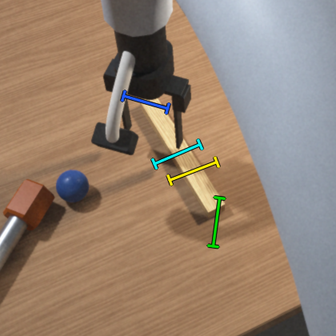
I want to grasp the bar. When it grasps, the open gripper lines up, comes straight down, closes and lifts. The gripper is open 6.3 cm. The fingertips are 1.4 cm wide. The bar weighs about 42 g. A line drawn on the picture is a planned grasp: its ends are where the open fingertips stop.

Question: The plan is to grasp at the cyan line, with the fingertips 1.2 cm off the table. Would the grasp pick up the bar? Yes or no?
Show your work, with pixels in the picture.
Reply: Open fingertips: [154, 163] and [200, 144]
Way in: clear.
The fingers overlap it by 0.5 cm from their tips.
Width at the pads: 2.1 cm
Once gripped, the pads press on it head-on.
Weight: about 42 g
Center of mass: [180, 153], 0.2 cm horizontally from the middle of where it's gripped
The pads can hold that.
Answer: Yes
